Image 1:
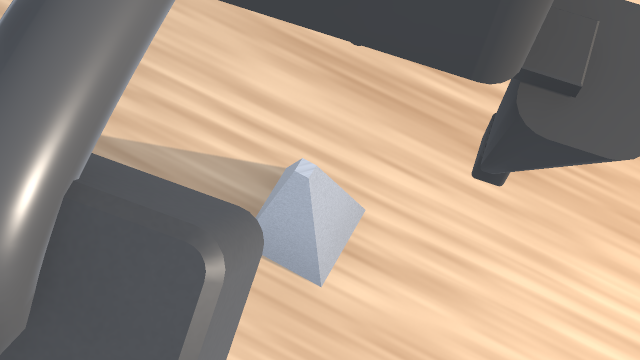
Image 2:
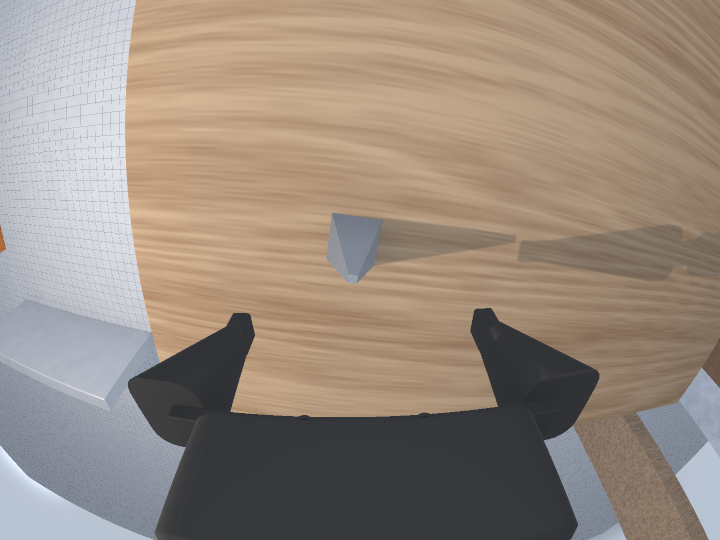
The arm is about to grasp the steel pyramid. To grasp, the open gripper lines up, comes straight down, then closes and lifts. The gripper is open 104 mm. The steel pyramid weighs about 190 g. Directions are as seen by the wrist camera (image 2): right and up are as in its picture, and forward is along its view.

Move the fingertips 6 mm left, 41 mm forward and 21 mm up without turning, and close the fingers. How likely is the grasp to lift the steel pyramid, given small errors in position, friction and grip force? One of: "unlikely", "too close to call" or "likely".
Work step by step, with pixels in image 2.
Open fingertips: [264, 279] and [440, 276]
Their height above the table: 40 mm
Way in: clear.
The fingers overlap it by 16 mm from their tips.
Width at the pads: 13 mm
Once gripped, the pads press on it about 15° from head-on.
Weight: about 190 g
Center of mass: [353, 249], 4 mm horizontally from the middle of where it's gripped
The pads can hold that.
Answer: likely
